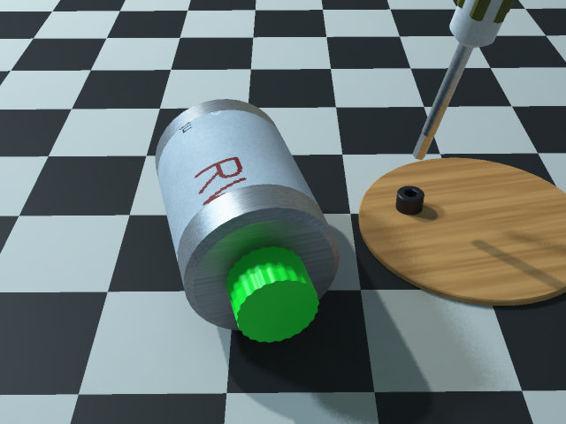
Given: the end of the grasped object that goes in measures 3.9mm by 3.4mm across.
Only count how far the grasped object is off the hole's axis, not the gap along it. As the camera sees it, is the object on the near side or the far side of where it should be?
the near side
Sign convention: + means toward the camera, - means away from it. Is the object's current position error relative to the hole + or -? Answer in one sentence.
The error is +.
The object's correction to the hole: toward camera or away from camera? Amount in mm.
Away from camera, 2.6 mm.
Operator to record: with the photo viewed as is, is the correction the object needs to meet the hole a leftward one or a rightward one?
Leftward
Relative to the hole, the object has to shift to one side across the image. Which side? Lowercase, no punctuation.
left
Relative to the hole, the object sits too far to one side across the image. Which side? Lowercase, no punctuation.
right
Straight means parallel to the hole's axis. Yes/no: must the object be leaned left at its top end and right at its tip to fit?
yes
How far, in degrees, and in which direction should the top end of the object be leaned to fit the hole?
11° to the left
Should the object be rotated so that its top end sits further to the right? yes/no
no
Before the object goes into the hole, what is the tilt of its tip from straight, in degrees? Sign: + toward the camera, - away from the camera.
-12°
